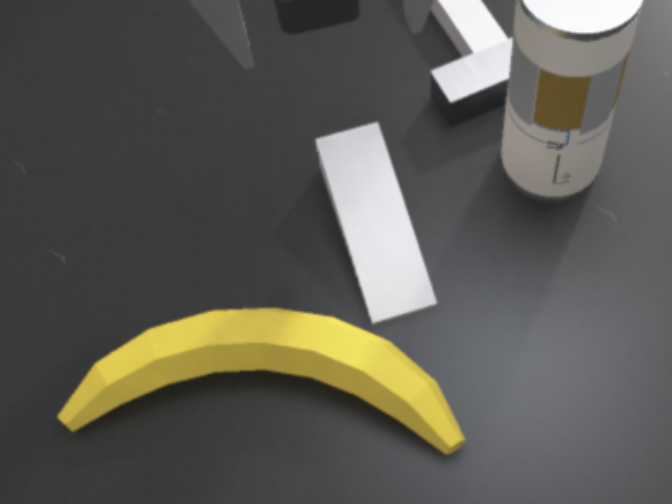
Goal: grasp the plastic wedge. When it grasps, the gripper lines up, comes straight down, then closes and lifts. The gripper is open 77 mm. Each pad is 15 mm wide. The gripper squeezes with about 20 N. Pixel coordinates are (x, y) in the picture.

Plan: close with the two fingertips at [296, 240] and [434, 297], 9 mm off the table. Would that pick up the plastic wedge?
No
